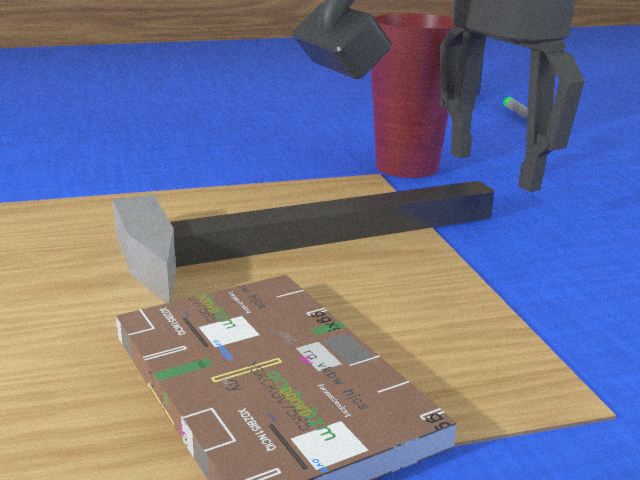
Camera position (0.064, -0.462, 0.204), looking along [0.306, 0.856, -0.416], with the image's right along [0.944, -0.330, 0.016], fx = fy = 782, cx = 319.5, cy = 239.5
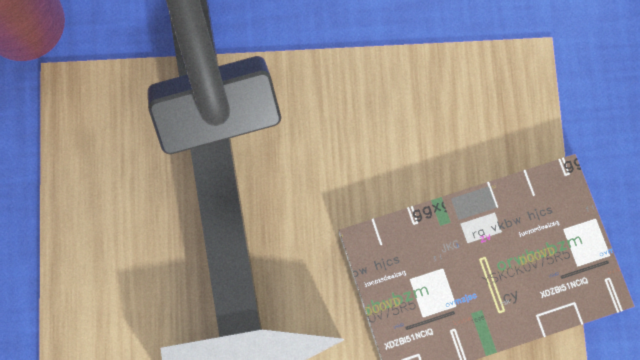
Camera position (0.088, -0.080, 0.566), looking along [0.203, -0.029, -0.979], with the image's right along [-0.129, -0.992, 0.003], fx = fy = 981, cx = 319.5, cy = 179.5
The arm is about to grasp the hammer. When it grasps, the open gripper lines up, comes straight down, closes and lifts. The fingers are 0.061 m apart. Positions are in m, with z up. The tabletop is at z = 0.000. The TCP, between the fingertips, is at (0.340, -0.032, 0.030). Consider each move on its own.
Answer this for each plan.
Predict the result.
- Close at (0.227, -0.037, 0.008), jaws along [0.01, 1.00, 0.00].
It swings in the fingers, since they grip too far from its center of mass.
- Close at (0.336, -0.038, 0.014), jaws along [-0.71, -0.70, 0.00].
It slips out as the fingers close.
